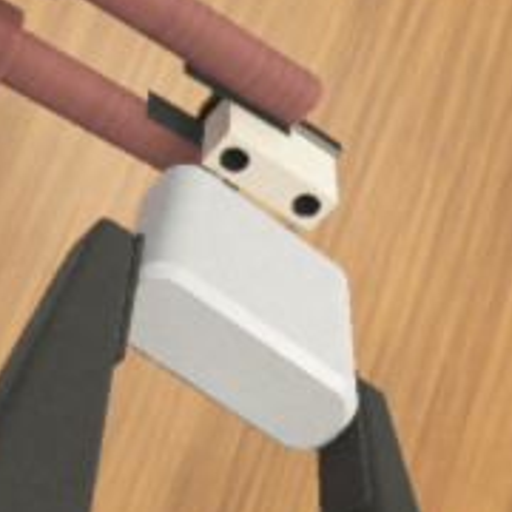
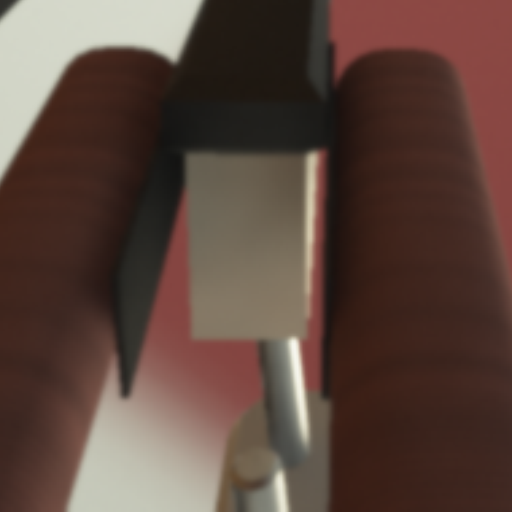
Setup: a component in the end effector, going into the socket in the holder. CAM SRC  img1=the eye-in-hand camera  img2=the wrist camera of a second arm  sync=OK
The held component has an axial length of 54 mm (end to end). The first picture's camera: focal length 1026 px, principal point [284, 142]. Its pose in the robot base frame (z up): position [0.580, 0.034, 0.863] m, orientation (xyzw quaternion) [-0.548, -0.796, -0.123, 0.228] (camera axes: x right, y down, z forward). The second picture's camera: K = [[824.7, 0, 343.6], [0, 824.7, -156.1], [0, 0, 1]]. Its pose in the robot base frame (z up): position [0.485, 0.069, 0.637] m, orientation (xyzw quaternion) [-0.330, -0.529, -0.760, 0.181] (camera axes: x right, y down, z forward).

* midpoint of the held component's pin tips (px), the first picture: [249, 205]
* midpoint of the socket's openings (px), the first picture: [270, 183]
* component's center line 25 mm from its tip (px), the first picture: [243, 269]
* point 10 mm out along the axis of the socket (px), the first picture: [270, 211]
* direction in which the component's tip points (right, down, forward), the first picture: [0.01, -0.38, 0.92]
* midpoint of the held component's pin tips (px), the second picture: [265, 381]
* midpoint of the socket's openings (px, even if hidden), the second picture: [265, 225]
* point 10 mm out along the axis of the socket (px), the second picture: [266, 310]
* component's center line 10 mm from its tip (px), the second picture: [277, 476]
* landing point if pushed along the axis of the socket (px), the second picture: [264, 264]
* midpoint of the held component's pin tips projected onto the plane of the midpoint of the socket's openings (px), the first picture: [250, 168]
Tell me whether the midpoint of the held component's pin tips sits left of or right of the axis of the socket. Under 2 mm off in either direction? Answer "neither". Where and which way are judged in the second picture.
neither
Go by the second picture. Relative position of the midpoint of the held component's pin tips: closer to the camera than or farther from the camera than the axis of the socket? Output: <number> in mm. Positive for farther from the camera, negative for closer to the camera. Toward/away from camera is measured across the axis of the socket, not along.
-5.6
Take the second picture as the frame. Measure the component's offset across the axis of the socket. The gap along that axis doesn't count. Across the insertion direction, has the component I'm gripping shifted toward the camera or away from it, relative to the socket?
It has shifted toward the camera.
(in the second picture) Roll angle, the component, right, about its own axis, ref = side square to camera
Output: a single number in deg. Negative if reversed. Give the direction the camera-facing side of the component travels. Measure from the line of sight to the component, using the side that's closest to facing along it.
-10
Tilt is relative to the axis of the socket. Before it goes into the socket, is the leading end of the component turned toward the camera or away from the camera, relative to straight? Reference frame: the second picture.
away
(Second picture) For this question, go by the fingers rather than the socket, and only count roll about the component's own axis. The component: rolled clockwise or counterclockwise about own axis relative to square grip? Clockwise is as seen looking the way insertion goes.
counterclockwise
